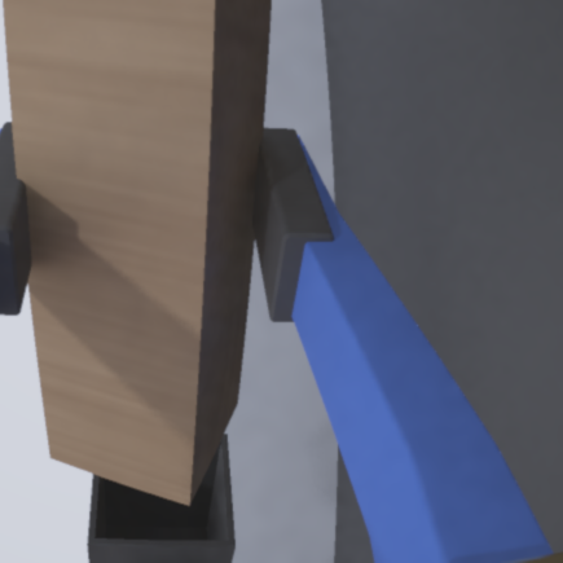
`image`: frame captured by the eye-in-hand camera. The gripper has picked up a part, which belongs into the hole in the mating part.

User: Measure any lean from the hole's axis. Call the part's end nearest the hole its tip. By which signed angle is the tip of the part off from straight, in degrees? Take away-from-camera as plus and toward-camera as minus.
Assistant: -5°
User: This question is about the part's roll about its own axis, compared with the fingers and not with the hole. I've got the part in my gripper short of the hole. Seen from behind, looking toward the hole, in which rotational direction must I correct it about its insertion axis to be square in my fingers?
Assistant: Counter-clockwise
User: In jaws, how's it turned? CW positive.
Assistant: +22°
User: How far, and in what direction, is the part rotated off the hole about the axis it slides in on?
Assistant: 22 degrees clockwise
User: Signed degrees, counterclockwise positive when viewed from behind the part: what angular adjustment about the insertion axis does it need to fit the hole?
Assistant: +22
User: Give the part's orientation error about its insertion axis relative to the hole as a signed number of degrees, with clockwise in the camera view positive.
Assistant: 22°
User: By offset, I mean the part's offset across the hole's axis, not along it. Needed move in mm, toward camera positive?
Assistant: -6 mm
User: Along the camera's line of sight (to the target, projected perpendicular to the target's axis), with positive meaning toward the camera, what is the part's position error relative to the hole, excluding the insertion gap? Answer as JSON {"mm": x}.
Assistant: {"mm": 6}
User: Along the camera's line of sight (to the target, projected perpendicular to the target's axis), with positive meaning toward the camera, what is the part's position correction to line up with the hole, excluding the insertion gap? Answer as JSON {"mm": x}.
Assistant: {"mm": -6}
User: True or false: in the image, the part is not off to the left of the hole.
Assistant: False
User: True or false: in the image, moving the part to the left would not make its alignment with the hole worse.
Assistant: False
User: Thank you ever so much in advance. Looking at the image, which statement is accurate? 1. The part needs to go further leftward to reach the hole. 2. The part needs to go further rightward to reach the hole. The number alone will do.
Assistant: 2
